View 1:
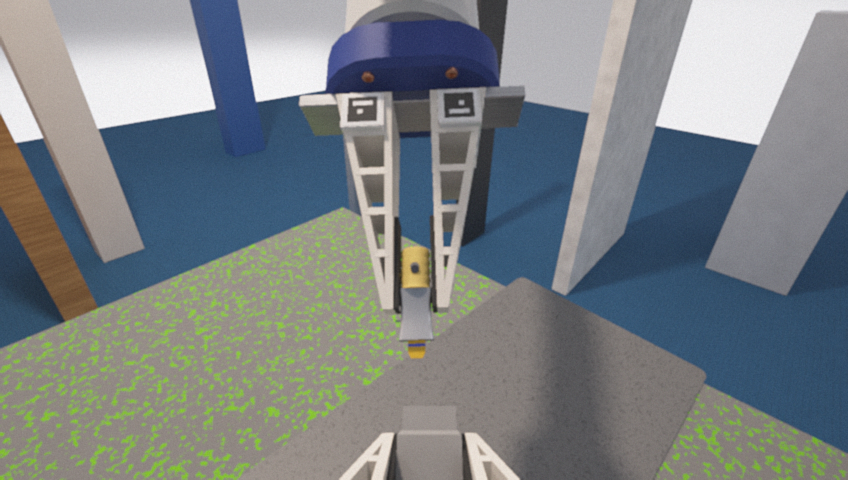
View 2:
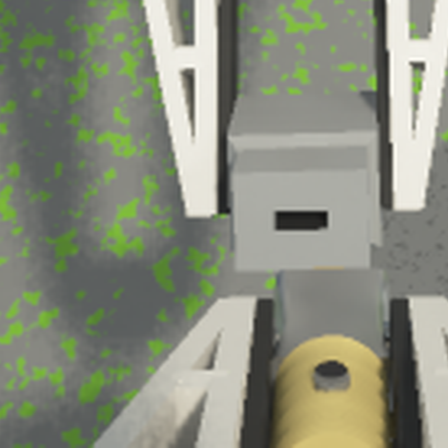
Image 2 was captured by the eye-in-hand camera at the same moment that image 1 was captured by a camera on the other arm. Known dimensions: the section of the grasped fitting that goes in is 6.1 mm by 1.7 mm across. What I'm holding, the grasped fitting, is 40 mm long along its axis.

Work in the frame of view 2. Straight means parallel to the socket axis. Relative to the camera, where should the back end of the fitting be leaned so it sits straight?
Away from the camera
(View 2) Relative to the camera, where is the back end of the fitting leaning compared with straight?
Toward the camera
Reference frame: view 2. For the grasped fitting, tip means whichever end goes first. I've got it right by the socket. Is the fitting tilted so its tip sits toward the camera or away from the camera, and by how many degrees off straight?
Tip away from the camera, 2°
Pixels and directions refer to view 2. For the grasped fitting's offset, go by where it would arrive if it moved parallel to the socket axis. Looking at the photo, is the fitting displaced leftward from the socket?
No
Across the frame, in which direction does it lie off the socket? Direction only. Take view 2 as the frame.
right
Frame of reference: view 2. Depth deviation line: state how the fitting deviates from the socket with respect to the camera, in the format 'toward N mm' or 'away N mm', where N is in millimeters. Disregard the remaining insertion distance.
toward 2 mm
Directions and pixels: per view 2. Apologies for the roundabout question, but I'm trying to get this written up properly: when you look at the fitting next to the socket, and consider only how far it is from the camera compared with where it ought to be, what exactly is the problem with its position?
It's too close to the camera
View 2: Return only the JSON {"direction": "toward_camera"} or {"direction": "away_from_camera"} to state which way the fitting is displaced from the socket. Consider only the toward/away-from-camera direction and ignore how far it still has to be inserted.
{"direction": "toward_camera"}
